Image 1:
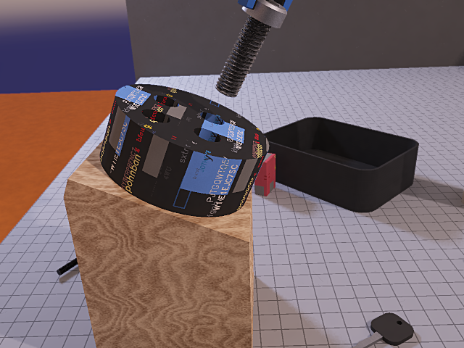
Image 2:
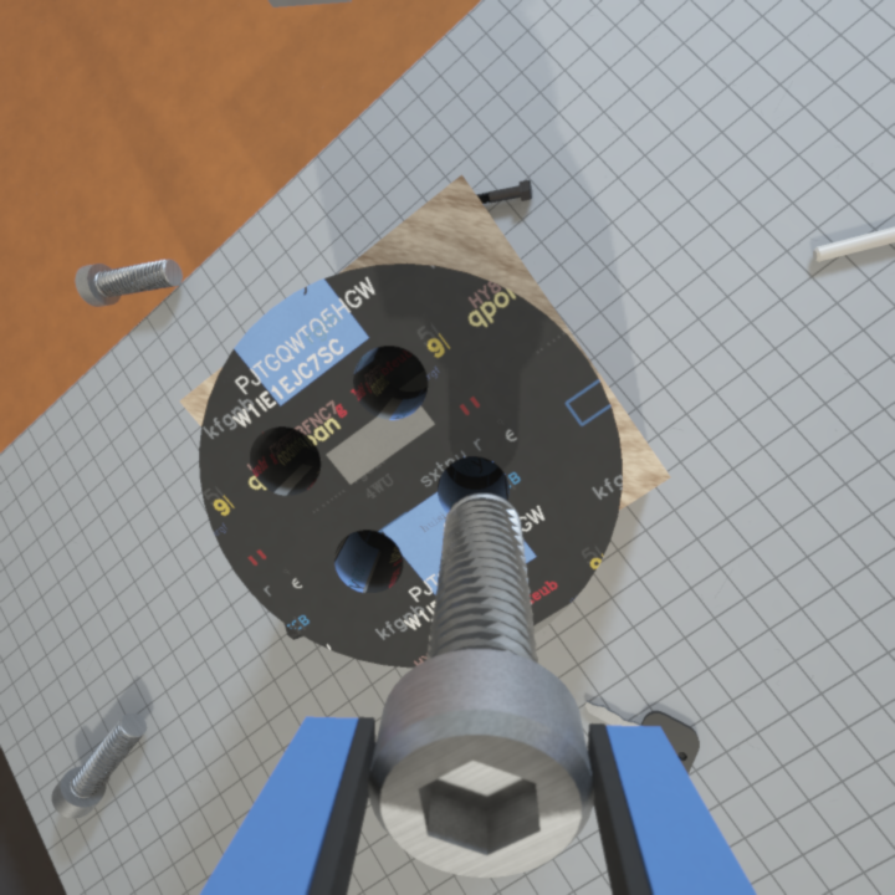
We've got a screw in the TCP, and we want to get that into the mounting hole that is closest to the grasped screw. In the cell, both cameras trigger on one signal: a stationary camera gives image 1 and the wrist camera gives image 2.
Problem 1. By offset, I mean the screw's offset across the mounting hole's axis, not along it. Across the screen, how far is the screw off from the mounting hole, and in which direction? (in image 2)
2 mm to the right
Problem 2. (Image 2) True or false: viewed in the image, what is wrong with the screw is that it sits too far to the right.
True
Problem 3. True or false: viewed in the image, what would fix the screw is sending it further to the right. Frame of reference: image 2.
False
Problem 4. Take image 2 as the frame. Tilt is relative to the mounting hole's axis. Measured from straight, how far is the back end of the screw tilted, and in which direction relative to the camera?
6°, away from the camera
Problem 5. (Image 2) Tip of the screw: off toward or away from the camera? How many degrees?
Toward, 6°
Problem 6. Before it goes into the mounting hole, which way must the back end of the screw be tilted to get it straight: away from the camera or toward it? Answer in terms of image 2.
The back end must be tilted 6° toward the camera.
